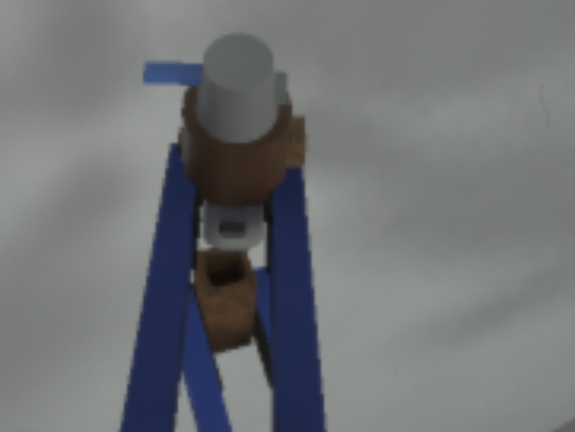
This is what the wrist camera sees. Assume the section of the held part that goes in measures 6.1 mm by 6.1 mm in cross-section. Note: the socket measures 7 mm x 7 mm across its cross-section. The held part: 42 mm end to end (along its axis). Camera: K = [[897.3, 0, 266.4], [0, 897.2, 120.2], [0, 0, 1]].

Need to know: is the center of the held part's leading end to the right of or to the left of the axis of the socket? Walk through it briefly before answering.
Leading end at [232, 238], socket at [224, 267]
Gap along the axis ≈ 9.8 mm
Pushed straight in, it lands at [231, 268]
Its miss has a component of 6.9 px to the right
Scale that way ≈ 5.56 px/mm
Offset = 6.9 / 5.56 = 1.2 mm
Answer: right
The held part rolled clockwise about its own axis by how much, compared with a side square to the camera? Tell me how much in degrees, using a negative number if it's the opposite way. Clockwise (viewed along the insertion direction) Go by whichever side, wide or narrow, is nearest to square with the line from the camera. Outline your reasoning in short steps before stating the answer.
Across its leading end, its midline runs from [215, 237] to [250, 238]
Square to the camera, that would run from [215, 237] to [250, 238]
So it's rolled about 0°
Answer: 0
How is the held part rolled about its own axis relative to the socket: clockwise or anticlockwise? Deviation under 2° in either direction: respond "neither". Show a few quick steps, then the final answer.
Across its leading end, its midline runs from [215, 237] to [250, 238]
Matched to the socket, that would run from [215, 242] to [249, 234]
So it's rolled about 19° clockwise
Answer: clockwise
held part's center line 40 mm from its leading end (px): [238, 73]
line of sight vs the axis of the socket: 32°
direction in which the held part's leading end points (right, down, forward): [-0.05, 0.67, 0.74]
